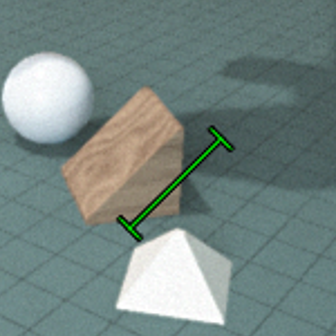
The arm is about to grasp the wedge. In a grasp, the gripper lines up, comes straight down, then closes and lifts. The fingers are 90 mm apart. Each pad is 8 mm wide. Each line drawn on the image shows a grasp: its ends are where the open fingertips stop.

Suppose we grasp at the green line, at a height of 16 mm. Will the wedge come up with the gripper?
No
